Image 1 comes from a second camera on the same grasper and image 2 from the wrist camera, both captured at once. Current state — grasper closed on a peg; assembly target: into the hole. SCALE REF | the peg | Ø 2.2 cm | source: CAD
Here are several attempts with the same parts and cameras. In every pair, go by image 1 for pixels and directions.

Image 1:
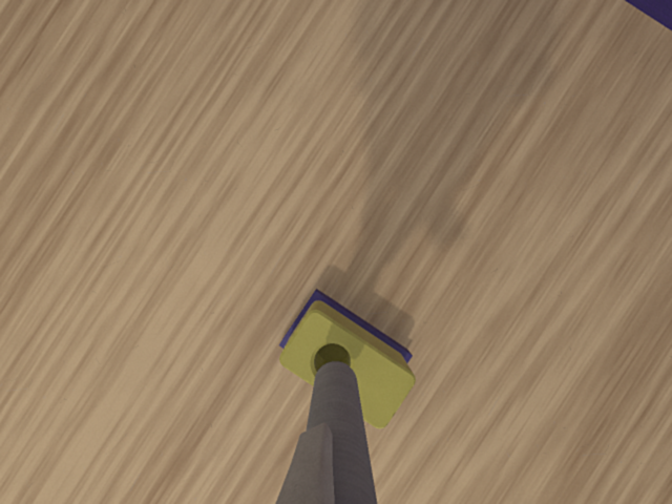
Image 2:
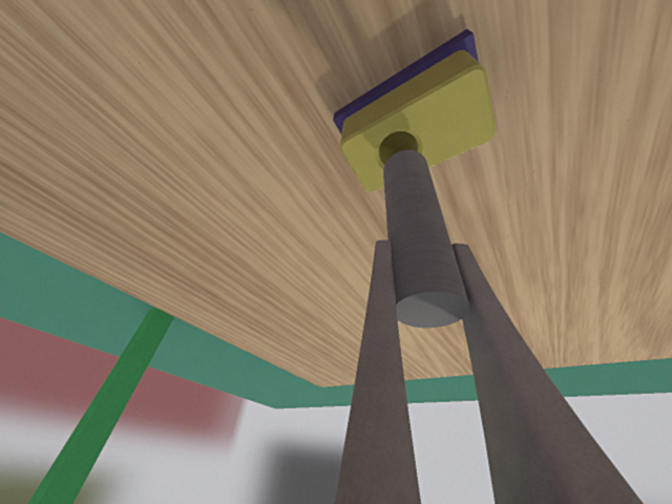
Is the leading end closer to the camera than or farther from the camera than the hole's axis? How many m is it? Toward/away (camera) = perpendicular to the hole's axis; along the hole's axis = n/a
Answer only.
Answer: 0.0006 m farther
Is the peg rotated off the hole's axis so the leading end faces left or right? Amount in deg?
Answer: 0.0 deg
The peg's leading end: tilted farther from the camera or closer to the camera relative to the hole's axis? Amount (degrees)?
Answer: 0.0 deg

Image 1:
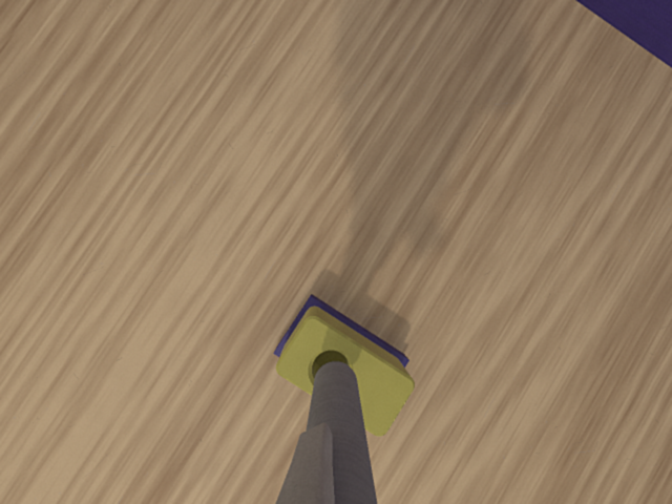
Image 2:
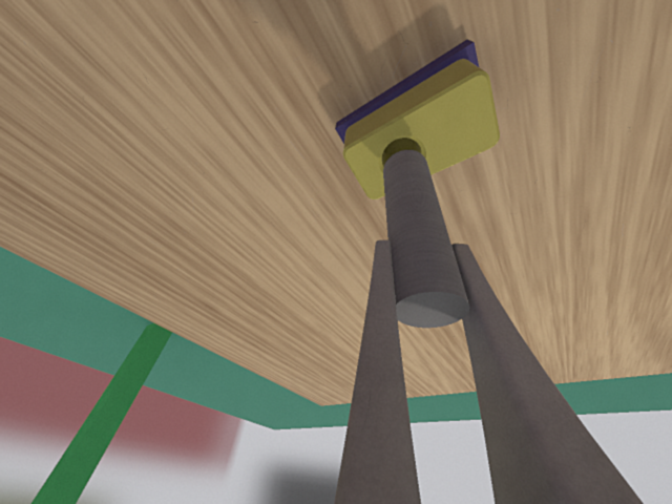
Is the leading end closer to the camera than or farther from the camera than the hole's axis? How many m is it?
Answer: 0.0014 m closer
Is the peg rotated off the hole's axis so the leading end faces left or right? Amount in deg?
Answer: 3.1 deg right
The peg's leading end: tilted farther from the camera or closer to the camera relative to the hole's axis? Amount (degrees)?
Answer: 0.8 deg closer

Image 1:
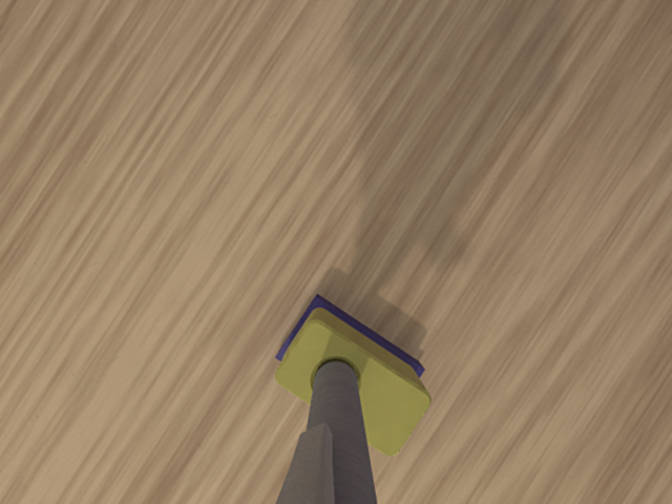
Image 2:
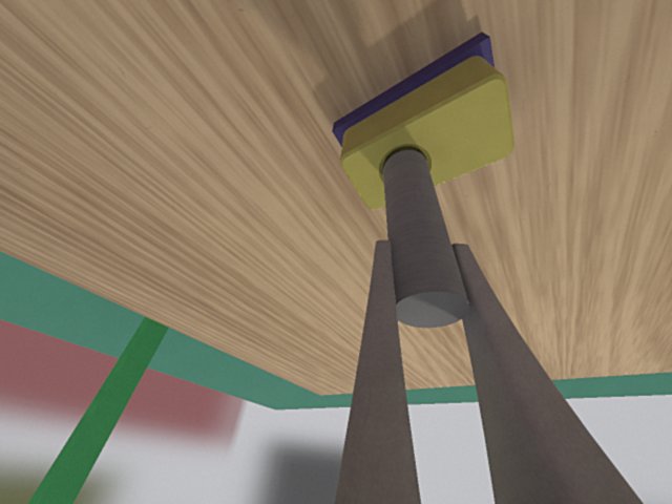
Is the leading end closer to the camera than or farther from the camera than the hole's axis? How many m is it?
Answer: 0.0000 m
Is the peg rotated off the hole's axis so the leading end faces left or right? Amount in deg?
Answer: 0.0 deg
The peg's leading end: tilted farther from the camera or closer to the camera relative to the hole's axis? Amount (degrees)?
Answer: 0.0 deg

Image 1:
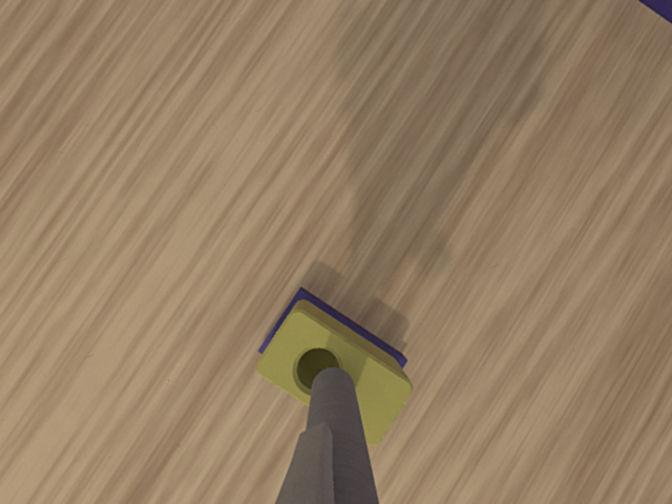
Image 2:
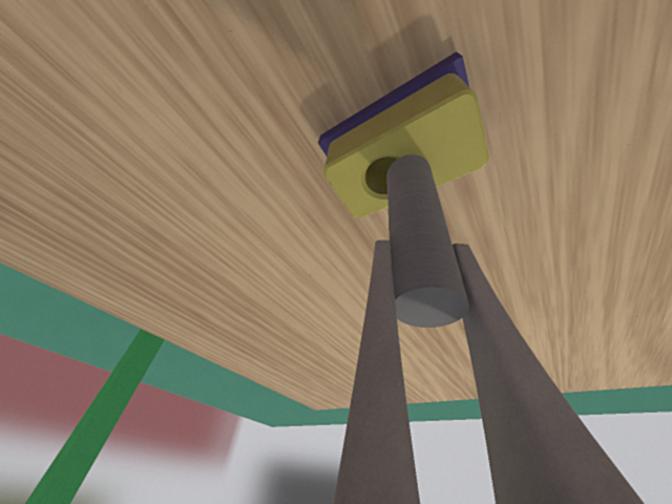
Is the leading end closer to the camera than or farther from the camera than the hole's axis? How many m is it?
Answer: 0.0087 m farther
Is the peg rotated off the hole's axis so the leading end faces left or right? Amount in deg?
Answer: 1.0 deg right
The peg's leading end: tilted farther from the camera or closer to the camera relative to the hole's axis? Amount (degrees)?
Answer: 1.9 deg farther

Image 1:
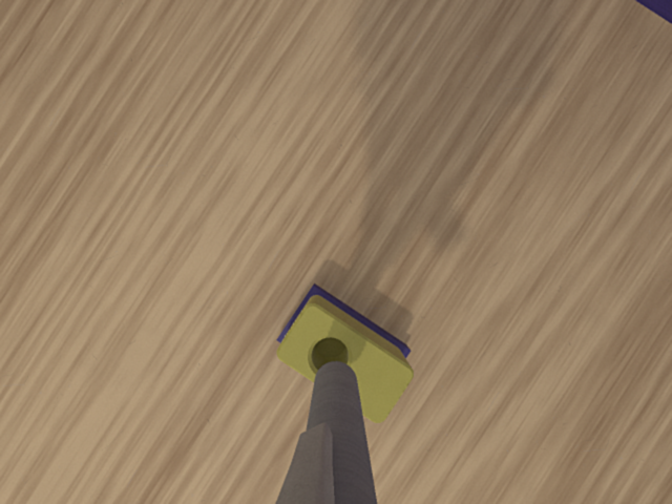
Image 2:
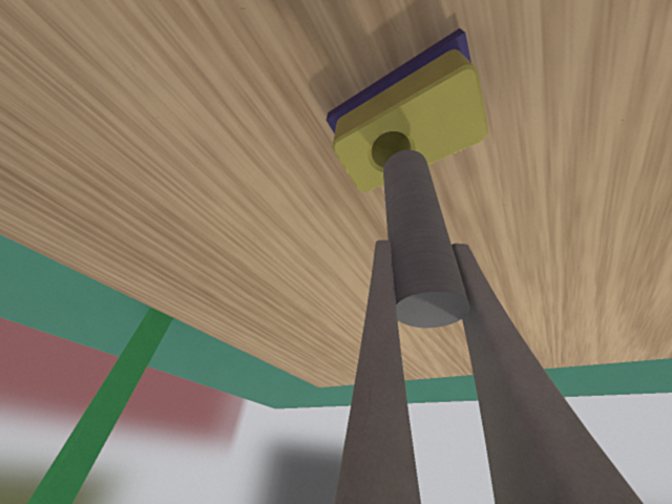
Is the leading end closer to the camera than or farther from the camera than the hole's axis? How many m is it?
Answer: 0.0045 m farther
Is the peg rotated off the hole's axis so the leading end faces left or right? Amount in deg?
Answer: 0.1 deg right
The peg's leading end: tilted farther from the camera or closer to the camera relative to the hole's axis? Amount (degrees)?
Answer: 0.1 deg closer
